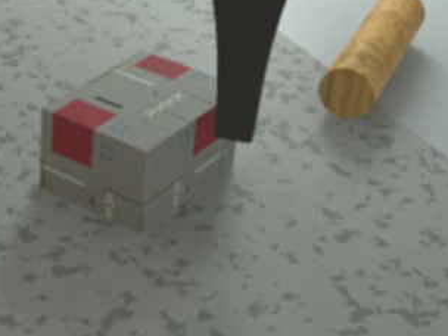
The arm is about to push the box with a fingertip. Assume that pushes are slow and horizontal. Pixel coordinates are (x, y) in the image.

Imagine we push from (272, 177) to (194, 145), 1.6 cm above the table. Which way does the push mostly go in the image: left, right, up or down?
left

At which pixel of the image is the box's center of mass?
(140, 137)

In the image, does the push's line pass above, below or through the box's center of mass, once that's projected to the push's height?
Above it

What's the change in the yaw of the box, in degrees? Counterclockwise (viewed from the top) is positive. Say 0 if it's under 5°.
19
